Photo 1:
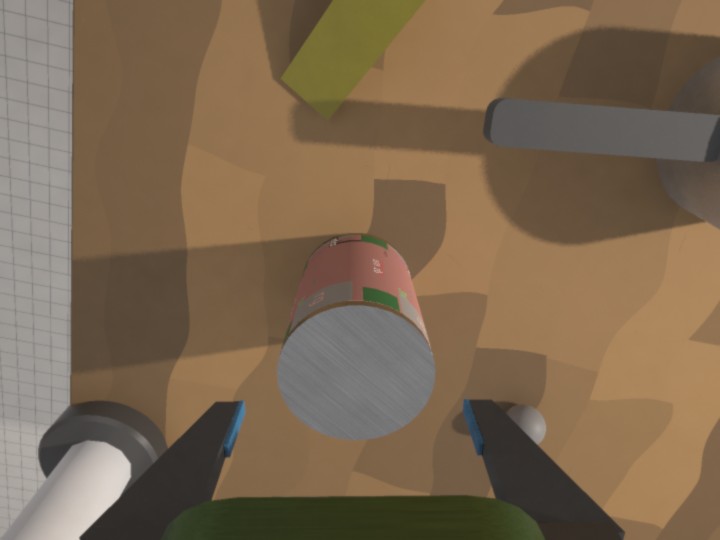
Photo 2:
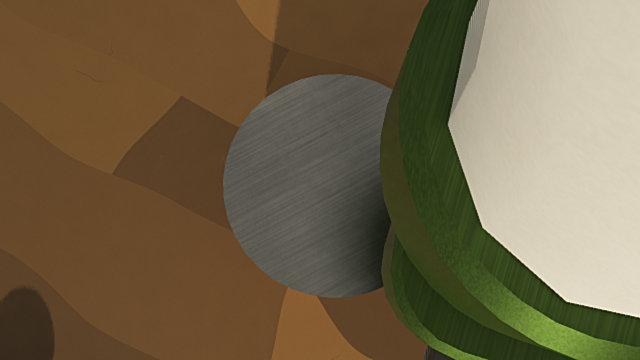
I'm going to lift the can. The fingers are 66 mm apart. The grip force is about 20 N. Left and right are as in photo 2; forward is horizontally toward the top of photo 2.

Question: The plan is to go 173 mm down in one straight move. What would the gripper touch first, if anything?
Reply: The can
